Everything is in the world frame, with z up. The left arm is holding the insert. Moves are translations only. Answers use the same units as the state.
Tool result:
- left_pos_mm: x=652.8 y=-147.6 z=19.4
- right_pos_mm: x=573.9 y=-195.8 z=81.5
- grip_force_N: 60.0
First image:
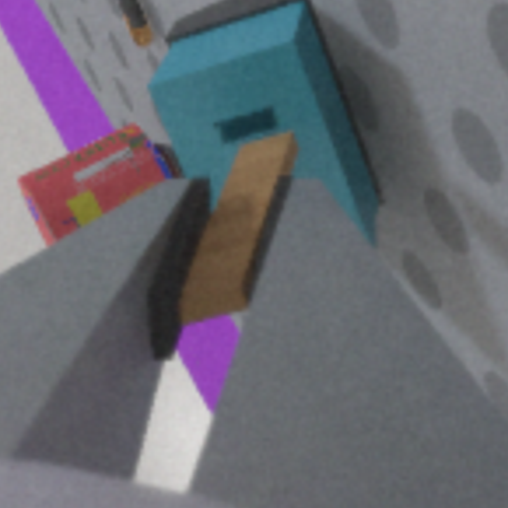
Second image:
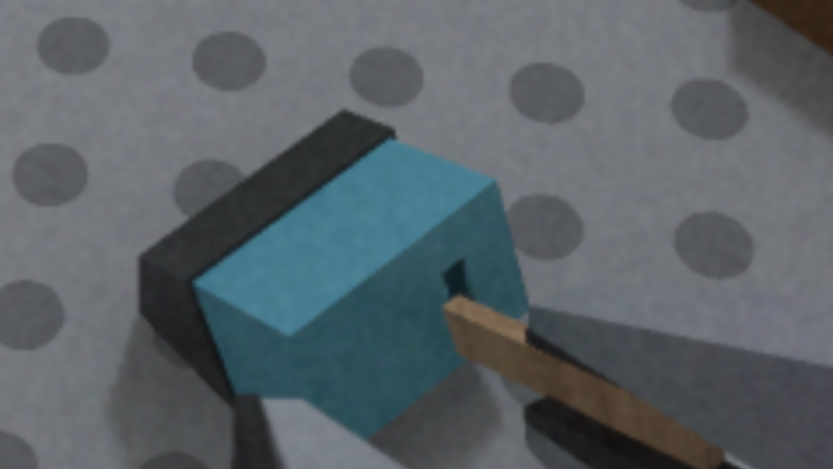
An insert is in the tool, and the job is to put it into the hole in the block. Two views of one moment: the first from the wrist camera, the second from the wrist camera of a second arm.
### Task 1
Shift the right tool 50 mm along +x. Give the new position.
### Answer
x=623.9 y=-195.8 z=81.5
